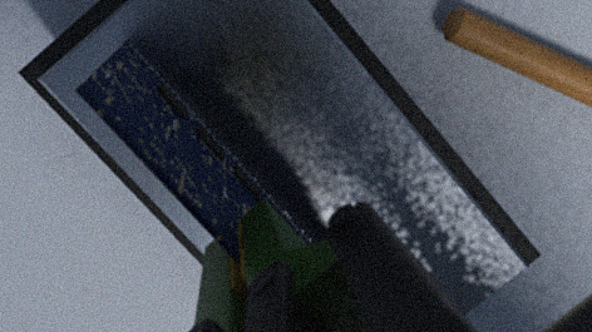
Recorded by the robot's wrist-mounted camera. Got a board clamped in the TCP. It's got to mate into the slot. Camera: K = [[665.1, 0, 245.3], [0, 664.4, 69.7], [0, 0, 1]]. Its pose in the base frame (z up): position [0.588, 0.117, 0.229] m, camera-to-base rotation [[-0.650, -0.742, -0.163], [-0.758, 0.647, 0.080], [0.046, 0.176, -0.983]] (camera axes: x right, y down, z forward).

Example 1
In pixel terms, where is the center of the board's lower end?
[246, 174]

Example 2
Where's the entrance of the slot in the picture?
[247, 174]

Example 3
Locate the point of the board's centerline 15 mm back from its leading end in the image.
[249, 194]

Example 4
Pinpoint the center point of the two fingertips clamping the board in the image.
[257, 248]

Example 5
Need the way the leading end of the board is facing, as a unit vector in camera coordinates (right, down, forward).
[-0.04, -0.17, 0.98]

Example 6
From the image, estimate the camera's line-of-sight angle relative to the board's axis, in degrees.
19°

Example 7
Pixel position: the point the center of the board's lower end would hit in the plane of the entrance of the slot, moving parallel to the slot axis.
[246, 174]

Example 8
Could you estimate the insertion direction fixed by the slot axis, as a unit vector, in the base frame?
[0.00, 0.00, -1.00]

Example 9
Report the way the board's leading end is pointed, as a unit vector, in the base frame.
[0.00, 0.00, -1.00]

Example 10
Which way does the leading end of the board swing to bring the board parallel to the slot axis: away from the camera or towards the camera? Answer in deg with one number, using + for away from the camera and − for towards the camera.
0

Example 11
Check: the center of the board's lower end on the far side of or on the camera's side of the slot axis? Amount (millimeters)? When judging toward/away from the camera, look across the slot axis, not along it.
camera's side, 0.1 mm

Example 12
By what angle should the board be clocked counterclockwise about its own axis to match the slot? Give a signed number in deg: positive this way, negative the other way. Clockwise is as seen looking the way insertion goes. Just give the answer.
0

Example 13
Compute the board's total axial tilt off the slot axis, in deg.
0°
